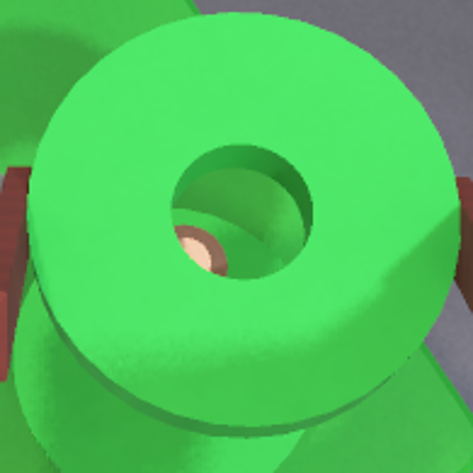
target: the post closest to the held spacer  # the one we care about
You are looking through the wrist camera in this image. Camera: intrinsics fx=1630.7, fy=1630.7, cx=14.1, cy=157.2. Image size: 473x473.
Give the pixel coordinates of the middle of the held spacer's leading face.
[235, 232]
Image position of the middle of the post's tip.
[185, 262]
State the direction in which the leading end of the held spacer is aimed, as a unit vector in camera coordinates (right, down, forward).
[0.05, 0.31, 0.95]
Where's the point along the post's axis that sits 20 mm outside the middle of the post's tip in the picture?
[199, 196]
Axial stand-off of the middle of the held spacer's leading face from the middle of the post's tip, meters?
Unclear from nearly end-on: roughly 0.0000 to 0.0060 m. A side view would settle it.
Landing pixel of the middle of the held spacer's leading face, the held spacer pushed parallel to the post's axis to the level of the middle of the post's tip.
[235, 234]
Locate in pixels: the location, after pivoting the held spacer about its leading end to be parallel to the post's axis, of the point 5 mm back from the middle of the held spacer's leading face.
[241, 216]
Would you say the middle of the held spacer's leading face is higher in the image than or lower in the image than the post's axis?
higher
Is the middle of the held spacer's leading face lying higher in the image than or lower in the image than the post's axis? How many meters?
higher, 0.0022 m
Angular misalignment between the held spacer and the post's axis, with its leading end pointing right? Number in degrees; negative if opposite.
0
